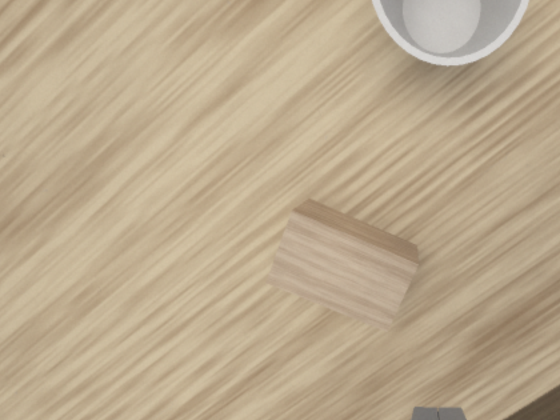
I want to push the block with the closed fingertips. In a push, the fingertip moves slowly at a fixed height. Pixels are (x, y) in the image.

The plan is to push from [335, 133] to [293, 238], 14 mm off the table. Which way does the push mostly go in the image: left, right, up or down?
down

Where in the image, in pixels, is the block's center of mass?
[347, 262]

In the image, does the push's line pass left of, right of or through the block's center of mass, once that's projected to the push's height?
Left of it

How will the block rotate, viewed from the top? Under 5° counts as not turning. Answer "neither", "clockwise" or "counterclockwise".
counterclockwise
